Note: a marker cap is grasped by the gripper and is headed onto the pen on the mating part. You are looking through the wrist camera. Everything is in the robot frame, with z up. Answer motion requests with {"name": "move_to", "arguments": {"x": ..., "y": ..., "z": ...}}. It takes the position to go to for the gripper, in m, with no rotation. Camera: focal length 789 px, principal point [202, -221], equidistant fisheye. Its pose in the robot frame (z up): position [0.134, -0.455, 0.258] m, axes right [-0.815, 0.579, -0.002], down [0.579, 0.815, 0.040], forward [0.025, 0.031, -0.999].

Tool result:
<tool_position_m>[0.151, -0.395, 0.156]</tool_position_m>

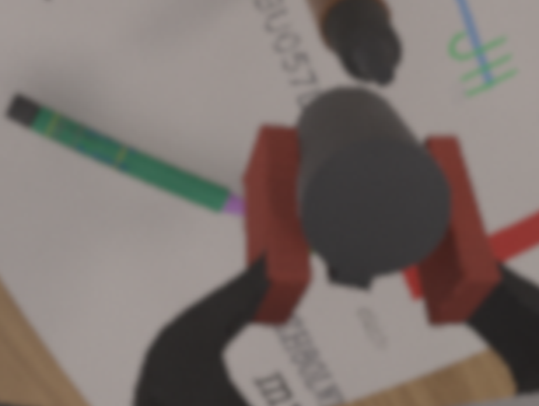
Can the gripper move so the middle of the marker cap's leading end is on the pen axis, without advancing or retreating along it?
{"name": "move_to", "arguments": {"x": 0.141, "y": -0.394, "z": 0.156}}

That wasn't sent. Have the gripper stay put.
{"name": "move_to", "arguments": {"x": 0.151, "y": -0.395, "z": 0.156}}
